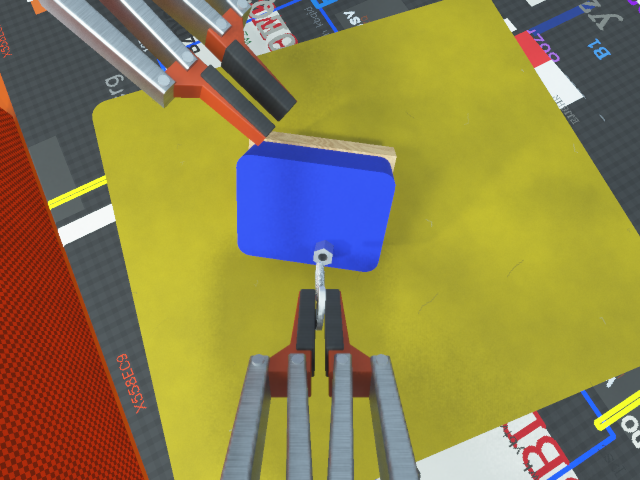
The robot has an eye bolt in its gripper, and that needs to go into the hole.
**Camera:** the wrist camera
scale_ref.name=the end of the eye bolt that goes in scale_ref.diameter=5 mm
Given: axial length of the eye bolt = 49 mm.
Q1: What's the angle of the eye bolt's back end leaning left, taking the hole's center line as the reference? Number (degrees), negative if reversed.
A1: -6

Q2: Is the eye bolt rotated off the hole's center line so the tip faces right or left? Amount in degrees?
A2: 6° left

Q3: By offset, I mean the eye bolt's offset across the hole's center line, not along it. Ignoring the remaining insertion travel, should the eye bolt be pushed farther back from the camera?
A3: Yes.

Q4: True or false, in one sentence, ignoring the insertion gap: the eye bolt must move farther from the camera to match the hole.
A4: True, it must move farther from the camera.
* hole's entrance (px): (322, 257)
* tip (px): (320, 265)
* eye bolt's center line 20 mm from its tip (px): (320, 286)
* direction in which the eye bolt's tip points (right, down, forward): [0.00, -0.50, 0.87]
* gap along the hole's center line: 14.5 mm
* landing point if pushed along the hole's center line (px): (322, 252)
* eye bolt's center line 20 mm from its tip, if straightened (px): (316, 285)
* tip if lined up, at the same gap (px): (320, 270)
